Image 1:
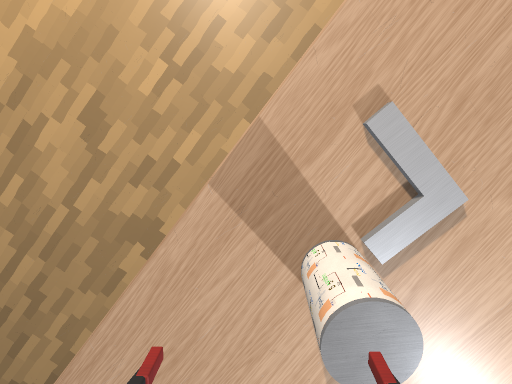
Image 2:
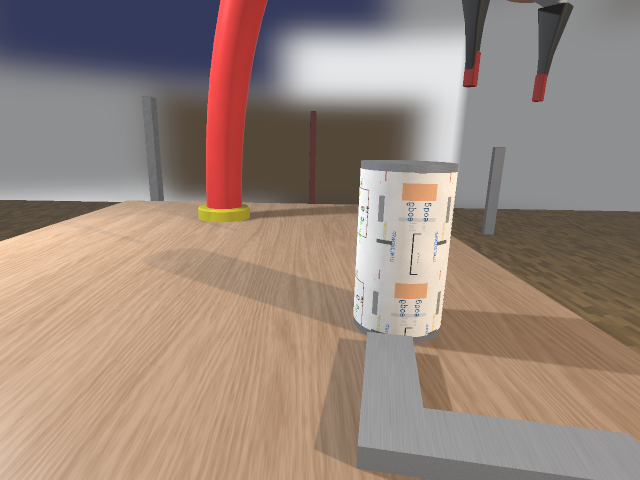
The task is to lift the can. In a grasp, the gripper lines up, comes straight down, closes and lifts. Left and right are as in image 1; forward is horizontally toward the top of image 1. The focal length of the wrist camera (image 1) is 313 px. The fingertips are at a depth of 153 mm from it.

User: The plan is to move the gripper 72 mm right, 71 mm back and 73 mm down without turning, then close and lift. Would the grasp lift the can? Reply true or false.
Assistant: false
